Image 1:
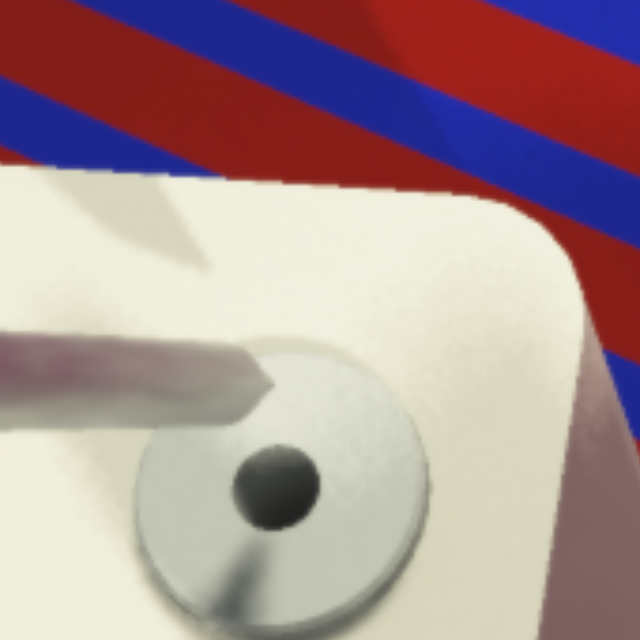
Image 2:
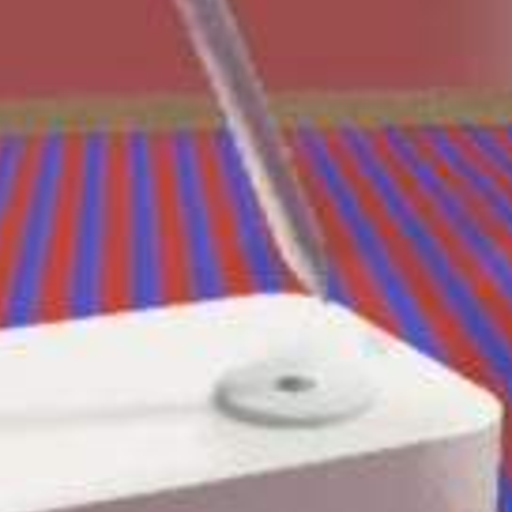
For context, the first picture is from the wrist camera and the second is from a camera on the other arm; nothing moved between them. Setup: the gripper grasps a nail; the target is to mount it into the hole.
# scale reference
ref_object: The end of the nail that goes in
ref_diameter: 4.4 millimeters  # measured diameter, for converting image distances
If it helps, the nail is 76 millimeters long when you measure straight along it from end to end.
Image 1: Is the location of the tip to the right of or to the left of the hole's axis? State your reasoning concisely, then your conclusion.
Tip at [269, 384], hole at [276, 487]
Gap along the axis ≈ 8.6 mm
Pushed straight in, it lands at [305, 438]
Its miss has a component of 29.0 px to the right
Scale that way ≈ 17.3 px/mm
Offset = 29.0 / 17.3 = 1.7 mm
=> right
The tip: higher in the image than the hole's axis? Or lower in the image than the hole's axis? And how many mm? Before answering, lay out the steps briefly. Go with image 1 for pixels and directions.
Tip at [269, 384], hole at [276, 487]
Gap along the axis ≈ 8.6 mm
Pushed straight in, it lands at [305, 438]
Its miss has a component of 47.0 px toward the top of the picture
Scale that way ≈ 16.7 px/mm
Offset = 47.0 / 16.7 = 2.8 mm
=> higher, 2.8 mm
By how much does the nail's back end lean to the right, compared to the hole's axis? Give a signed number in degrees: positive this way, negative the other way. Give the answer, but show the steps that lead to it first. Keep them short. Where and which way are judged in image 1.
Tip at [269, 384]
20 mm back along its center line: [111, 382]
If it were straight, that would be at [165, 231]
The difference has a component of 59.1 px to the left
At about 20.61 px/mm, that's 59.1 / 20.61 = 2.9 mm
Its back end leans asin(2.9 / 20) = 8° that way, so its tip points to the right
=> -8
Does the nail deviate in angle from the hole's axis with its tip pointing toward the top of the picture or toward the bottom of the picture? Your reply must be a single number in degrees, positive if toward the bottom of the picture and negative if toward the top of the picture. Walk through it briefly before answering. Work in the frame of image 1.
Tip at [269, 384]
20 mm back along its center line: [111, 382]
If it were straight, that would be at [165, 231]
The difference has a component of 134.9 px toward the bottom of the picture
At about 19.74 px/mm, that's 134.9 / 19.74 = 6.8 mm
Its back end leans asin(6.8 / 20) = 20° that way, so its tip points toward the top of the picture
=> -20
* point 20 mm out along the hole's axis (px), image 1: [179, 356]
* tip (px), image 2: [326, 304]
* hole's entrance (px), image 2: [293, 383]
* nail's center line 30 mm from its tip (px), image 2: [215, 38]
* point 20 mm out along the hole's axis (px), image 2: [294, 196]
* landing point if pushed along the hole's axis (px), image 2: [325, 383]
